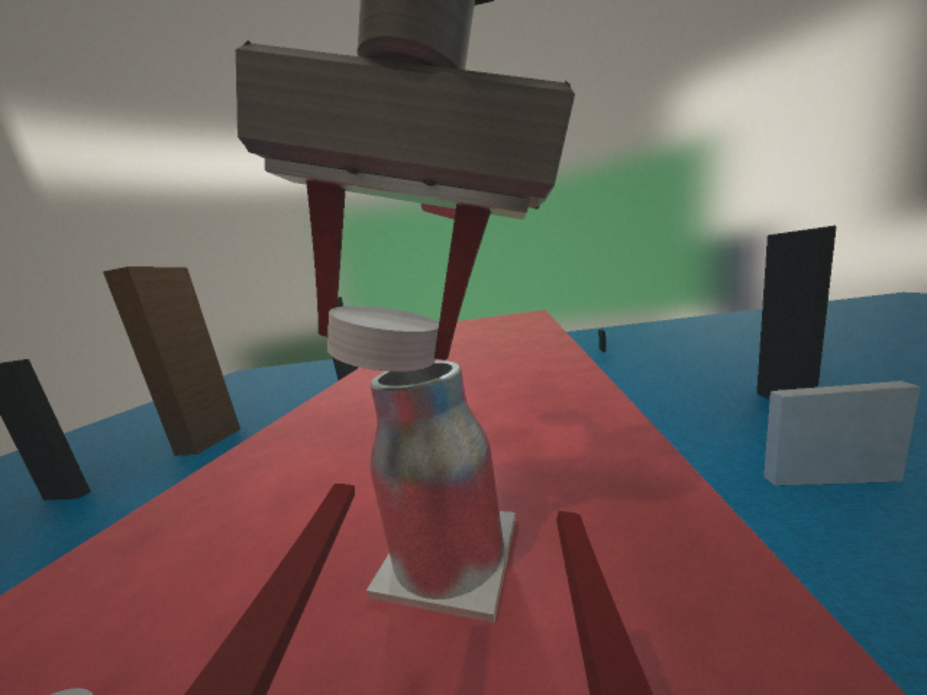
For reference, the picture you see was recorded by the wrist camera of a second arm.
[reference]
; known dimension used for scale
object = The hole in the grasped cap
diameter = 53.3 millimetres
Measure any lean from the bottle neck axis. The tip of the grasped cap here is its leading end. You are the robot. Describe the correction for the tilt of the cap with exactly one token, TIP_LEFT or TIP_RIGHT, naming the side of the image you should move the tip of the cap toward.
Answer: TIP_RIGHT
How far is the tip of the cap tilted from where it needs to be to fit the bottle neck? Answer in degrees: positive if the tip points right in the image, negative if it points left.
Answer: -17°
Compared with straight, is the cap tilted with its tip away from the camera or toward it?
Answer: It's tilted with its tip away from the camera.
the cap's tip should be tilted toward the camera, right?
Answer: yes
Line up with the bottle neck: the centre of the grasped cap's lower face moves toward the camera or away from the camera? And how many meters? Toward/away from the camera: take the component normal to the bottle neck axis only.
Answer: Unclear from this view: somewhere between 0.0030 m toward and 0.0110 m away. A closer look or another angle would help.
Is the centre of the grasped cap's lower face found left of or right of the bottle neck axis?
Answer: Left
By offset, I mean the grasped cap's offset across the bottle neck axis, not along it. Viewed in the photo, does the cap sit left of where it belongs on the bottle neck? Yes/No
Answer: Yes
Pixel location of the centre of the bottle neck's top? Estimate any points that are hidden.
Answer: (415, 373)
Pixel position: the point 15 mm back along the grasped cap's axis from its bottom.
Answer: (386, 325)
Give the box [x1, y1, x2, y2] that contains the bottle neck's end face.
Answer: [371, 361, 458, 388]
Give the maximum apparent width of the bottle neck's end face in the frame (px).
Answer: 89 px
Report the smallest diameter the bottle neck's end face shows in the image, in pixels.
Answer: 22 px
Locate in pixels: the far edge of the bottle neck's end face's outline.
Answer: (412, 363)
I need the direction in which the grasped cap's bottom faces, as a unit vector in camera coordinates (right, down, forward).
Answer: [-0.16, 0.94, 0.29]
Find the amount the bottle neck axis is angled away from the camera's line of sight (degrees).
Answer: 76 degrees
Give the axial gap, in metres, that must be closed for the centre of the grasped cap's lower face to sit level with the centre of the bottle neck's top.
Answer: 0.0153 m
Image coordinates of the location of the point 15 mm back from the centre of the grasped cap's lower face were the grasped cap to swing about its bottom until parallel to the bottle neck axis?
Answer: (377, 325)
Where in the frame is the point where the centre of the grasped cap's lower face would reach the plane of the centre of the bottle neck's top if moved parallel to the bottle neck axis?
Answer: (389, 380)
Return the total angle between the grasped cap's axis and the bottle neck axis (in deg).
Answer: 18 degrees
